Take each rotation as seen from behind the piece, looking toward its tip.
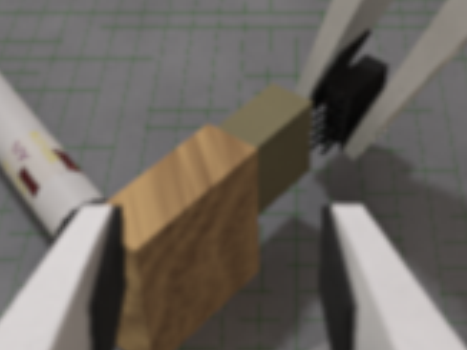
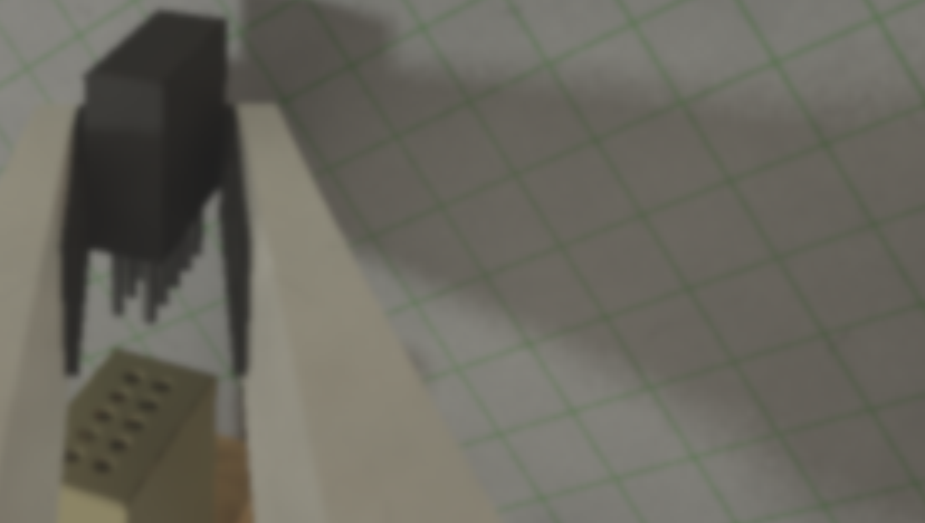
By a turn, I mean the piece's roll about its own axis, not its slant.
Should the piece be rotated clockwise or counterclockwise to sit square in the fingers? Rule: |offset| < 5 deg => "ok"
Counterclockwise
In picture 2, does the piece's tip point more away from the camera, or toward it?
Away
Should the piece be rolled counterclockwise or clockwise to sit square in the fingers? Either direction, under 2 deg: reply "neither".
Counterclockwise
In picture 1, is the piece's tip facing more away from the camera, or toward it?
Toward
